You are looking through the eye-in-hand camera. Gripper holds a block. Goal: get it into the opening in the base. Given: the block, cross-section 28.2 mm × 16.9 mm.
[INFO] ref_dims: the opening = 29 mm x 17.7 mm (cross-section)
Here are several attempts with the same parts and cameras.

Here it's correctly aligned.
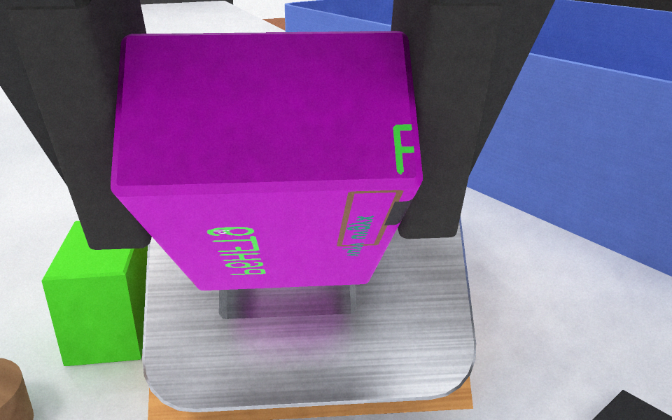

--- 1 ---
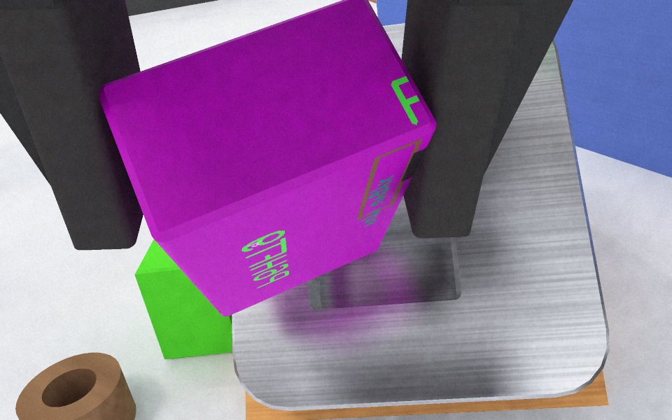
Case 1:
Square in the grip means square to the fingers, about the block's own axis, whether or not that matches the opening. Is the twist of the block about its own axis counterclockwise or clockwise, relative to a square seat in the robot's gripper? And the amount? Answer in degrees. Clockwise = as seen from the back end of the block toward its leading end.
counterclockwise, 22°
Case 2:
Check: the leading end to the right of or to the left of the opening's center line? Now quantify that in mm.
left, 15.2 mm
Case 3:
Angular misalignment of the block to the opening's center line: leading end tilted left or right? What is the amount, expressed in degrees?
left, 11°
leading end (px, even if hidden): (283, 238)

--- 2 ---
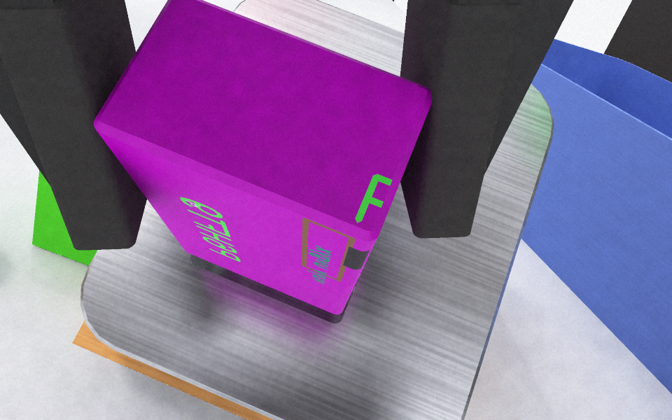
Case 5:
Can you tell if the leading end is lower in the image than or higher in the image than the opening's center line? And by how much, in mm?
higher, 0.1 mm
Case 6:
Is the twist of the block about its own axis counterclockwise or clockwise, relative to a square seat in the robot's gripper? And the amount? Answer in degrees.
clockwise, 25°
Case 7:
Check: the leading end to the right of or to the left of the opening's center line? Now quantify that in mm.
left, 0.1 mm
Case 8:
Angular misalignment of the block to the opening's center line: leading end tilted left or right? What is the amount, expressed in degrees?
0°
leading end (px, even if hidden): (281, 238)

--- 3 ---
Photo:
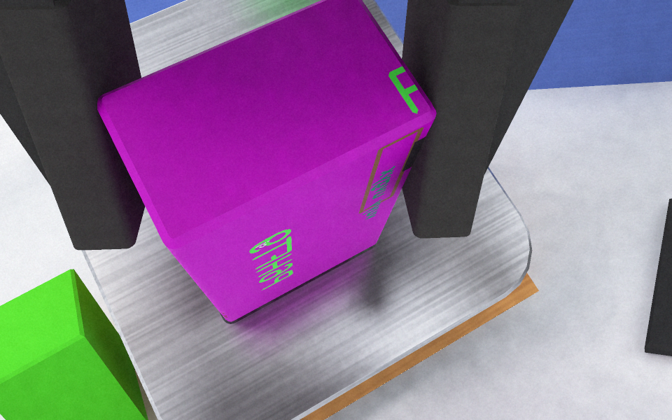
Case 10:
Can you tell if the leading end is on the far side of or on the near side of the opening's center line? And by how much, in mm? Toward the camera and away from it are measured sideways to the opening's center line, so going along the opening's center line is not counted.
near side, 0.3 mm
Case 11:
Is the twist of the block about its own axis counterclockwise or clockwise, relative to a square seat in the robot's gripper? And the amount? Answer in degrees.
counterclockwise, 27°
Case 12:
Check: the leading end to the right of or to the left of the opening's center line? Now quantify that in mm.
right, 0.1 mm
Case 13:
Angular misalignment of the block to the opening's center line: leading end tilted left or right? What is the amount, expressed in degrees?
0°
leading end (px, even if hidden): (281, 239)

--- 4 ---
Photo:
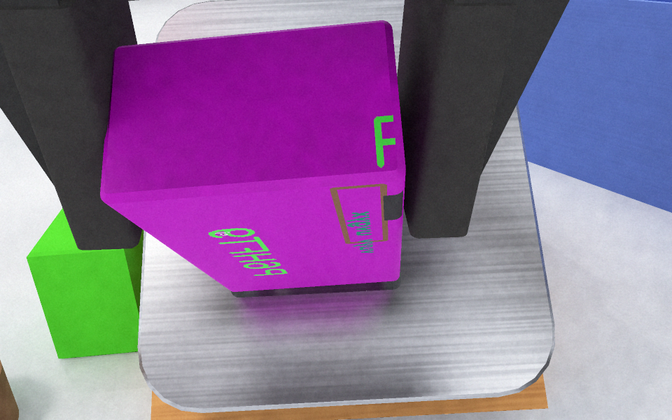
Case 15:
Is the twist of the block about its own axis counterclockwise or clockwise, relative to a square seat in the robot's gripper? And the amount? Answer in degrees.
0°
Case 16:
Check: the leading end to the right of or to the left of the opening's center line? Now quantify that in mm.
left, 0.3 mm
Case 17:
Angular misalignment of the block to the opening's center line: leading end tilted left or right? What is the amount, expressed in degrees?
right, 5°
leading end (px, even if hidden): (311, 237)

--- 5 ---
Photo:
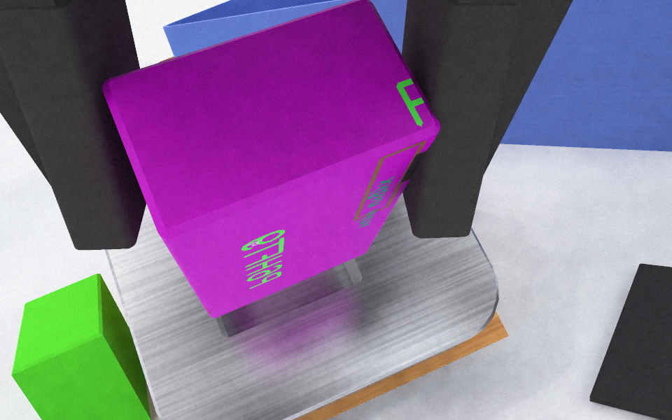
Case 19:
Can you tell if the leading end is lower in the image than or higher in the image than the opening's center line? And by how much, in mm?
higher, 0.2 mm
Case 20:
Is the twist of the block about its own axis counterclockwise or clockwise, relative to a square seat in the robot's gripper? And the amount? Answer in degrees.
counterclockwise, 22°
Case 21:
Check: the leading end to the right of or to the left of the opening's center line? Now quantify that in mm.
left, 0.1 mm
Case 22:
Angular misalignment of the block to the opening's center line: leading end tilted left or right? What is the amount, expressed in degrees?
left, 4°
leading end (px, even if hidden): (272, 240)

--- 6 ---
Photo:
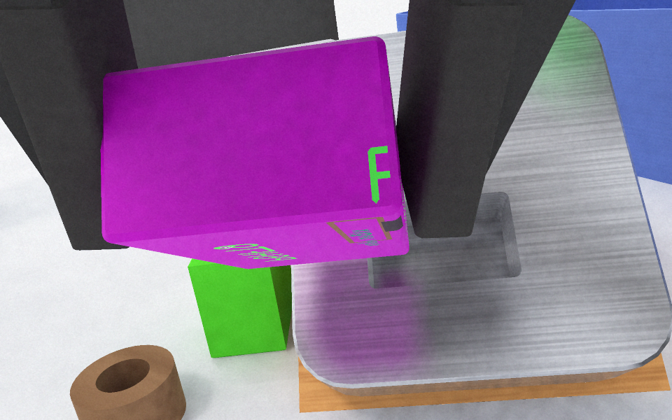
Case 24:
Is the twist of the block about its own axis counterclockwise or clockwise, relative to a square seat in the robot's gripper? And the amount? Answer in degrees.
counterclockwise, 2°
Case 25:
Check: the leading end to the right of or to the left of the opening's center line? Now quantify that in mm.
left, 20.1 mm
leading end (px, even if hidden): (321, 212)

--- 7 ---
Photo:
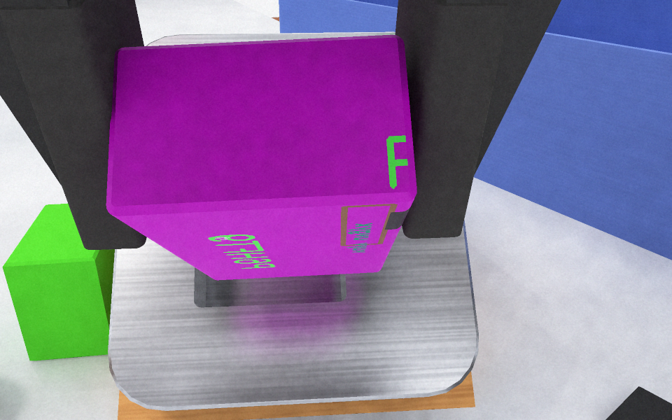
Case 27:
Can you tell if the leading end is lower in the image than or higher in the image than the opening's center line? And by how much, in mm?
higher, 1.6 mm
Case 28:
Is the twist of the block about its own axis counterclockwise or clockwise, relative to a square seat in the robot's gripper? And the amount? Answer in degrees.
0°
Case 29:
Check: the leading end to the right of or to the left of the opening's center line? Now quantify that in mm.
right, 5.1 mm
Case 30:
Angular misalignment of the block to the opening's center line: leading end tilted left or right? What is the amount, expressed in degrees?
right, 3°
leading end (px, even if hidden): (295, 227)
